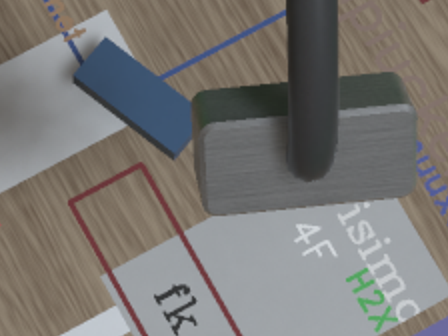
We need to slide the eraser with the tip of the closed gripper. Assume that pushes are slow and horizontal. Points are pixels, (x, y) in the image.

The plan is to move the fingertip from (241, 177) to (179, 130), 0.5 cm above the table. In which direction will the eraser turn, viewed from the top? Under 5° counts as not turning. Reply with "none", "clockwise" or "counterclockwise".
none
